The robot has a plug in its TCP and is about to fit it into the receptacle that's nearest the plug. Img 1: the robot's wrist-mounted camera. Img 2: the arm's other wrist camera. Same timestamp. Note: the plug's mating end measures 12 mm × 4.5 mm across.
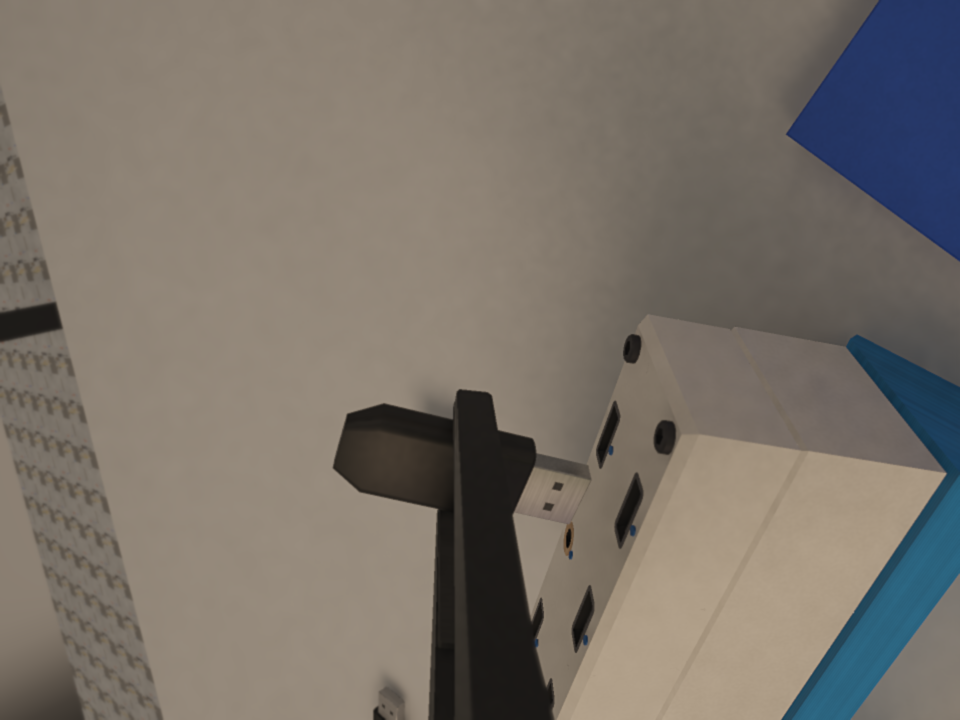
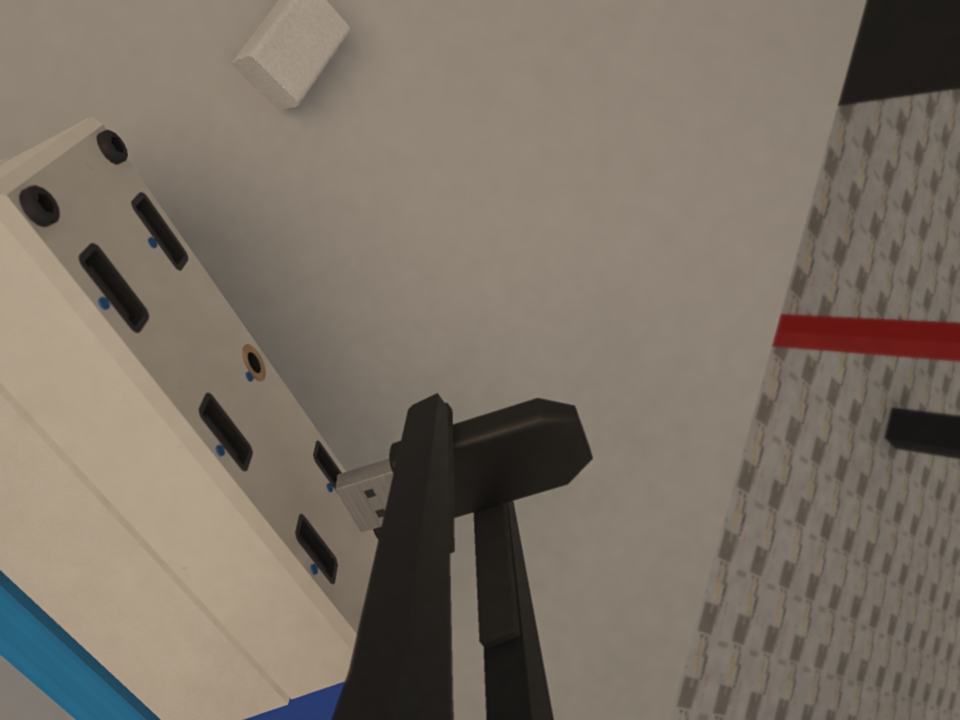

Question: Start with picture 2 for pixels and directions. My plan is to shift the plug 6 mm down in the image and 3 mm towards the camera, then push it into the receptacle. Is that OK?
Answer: No. Swing the plug's back end 4 deg up in the image and 3 deg towards the camera, pivoting on its tip. Then make that move, and guide it straight in.
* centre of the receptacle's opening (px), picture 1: (628, 510)
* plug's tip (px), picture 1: (579, 495)
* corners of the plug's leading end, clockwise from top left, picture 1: (588, 464), (592, 479), (569, 525), (567, 509)
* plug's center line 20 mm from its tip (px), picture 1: (481, 473)
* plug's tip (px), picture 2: (349, 503)
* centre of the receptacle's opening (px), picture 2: (317, 549)
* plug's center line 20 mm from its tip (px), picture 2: (445, 474)
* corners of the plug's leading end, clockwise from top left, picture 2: (337, 473), (362, 517), (360, 533), (334, 489)
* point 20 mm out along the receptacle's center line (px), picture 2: (410, 513)
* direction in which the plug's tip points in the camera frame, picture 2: [-0.94, 0.31, 0.14]
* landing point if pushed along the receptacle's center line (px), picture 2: (313, 517)
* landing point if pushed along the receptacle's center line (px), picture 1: (618, 500)
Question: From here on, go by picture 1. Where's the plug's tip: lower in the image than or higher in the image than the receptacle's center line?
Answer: higher
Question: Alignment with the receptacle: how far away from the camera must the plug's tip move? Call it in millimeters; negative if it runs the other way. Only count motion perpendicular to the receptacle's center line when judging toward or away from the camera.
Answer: -6
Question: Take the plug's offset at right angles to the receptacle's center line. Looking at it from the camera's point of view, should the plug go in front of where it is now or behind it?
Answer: front
